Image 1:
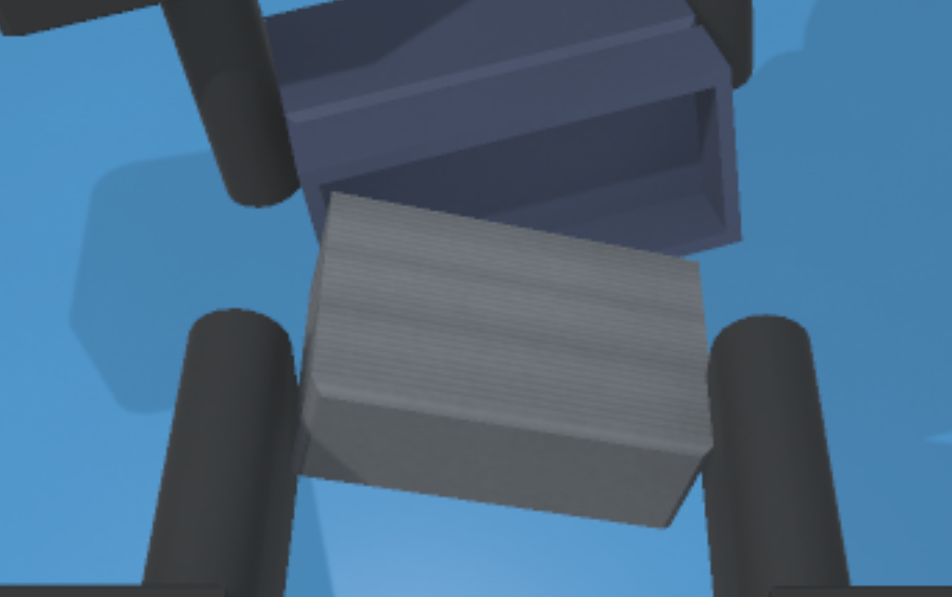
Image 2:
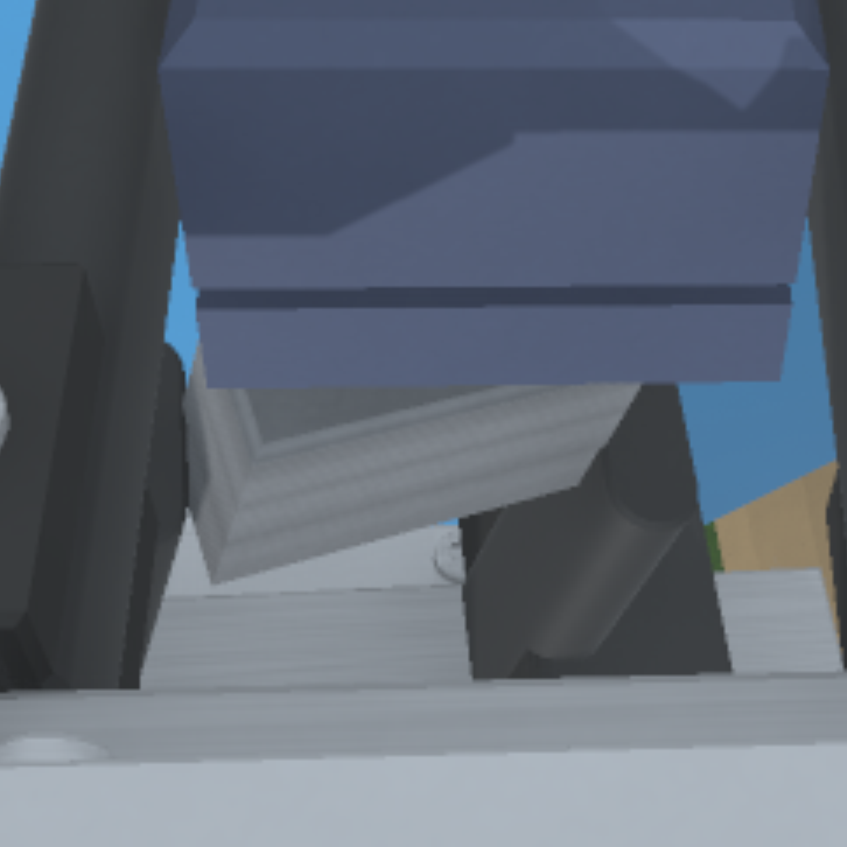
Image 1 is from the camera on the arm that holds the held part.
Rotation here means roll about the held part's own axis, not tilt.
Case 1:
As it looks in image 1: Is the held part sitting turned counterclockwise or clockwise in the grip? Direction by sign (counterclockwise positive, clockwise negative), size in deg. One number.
-14
